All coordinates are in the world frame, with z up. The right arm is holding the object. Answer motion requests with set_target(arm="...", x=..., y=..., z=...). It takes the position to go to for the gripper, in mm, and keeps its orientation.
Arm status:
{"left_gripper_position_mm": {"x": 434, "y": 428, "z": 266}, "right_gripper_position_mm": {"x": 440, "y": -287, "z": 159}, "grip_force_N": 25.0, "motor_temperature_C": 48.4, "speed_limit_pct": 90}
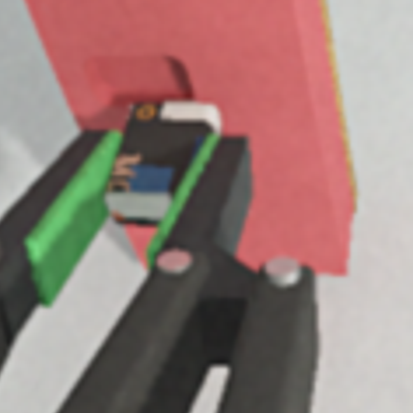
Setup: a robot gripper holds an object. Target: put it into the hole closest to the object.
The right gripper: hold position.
set_target(arm="right", x=440, y=-287, z=159)
